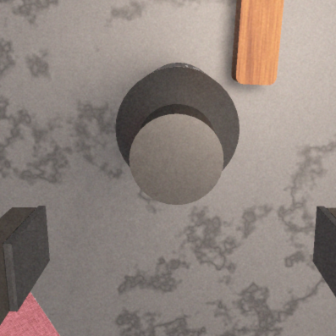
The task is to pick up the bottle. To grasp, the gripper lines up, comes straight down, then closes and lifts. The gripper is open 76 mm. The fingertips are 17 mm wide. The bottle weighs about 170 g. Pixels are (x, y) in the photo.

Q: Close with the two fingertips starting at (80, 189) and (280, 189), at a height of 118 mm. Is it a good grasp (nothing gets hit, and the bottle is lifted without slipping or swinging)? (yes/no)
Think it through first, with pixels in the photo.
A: Way in: clear.
The fingers overlap it by 28 mm from their tips.
They meet a corner or a slope.
That's too steep for friction to hold.
Answer: no
